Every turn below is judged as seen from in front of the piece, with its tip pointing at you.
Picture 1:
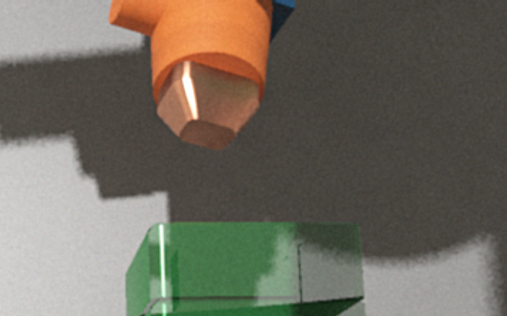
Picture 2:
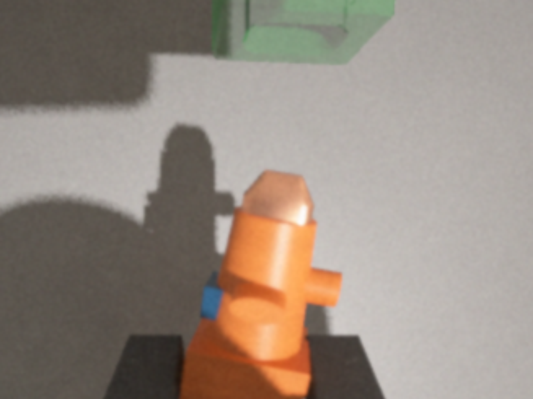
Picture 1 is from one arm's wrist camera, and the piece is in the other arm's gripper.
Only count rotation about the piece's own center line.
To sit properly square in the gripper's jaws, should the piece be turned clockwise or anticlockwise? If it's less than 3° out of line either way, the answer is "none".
anticlockwise
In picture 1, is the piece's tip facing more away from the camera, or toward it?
toward
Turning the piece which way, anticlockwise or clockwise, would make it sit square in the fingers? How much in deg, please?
6° anticlockwise
